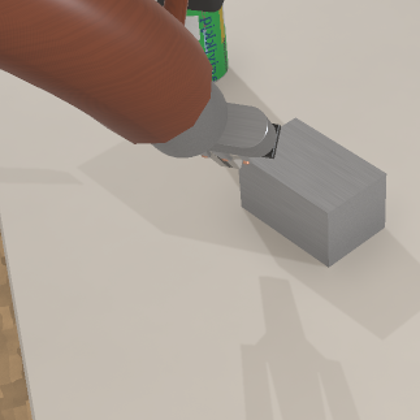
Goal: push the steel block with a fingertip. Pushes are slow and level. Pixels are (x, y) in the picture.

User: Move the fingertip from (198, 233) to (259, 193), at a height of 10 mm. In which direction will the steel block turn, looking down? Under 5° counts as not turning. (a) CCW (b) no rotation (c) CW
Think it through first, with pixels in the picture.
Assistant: In the picture, it goes mostly right.
The center of mass is at (311, 190). Projected to the push's height, it's at (312, 207).
The push's line passes above the center of mass.
Pushing right, above the center of mass, turns it clockwise.
Answer: c
